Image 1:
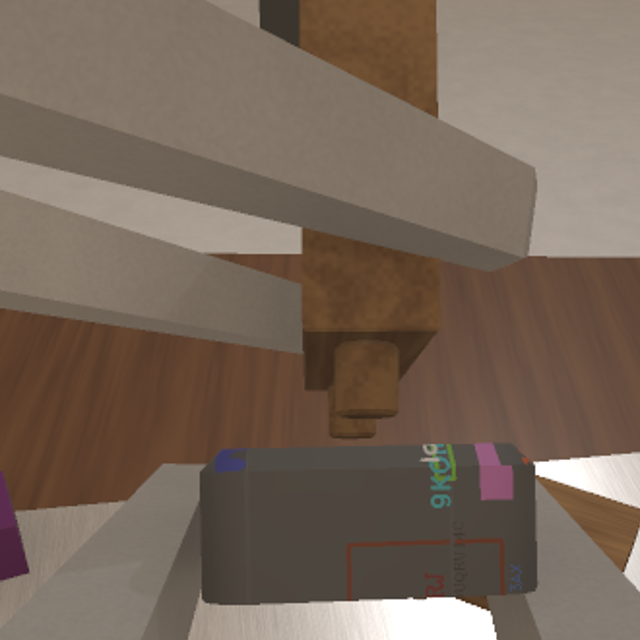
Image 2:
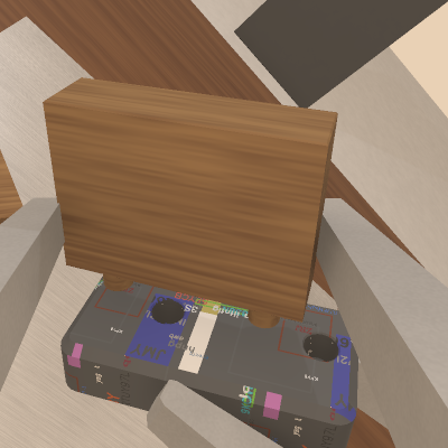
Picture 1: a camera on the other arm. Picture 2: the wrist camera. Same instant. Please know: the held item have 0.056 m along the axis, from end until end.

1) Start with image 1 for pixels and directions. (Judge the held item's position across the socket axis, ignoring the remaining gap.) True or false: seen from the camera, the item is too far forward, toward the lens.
False

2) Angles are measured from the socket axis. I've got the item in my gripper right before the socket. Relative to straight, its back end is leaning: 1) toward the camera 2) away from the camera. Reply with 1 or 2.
2
